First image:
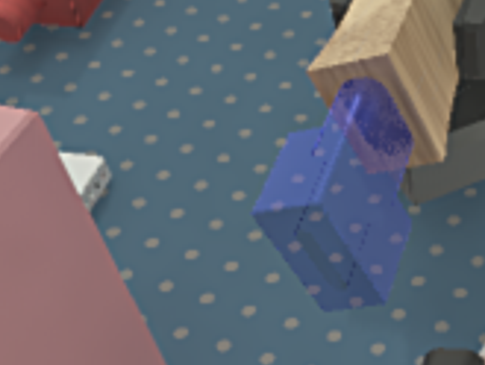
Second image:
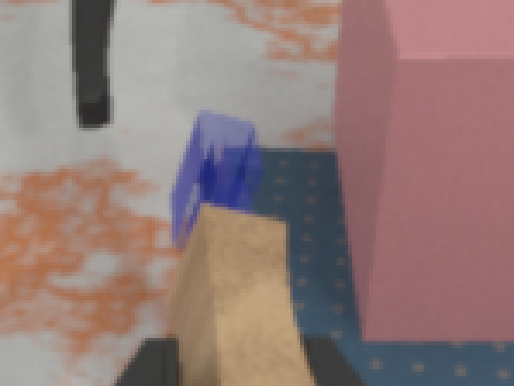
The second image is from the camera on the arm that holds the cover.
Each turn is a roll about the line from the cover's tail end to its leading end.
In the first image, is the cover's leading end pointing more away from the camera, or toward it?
toward
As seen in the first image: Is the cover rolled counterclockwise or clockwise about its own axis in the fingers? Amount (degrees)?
counterclockwise, 19°
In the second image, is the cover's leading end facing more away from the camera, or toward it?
away
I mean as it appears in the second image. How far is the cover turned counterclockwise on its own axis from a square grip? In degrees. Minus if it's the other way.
-19
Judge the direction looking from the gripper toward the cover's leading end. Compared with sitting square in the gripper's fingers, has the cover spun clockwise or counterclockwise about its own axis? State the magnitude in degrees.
clockwise, 19°
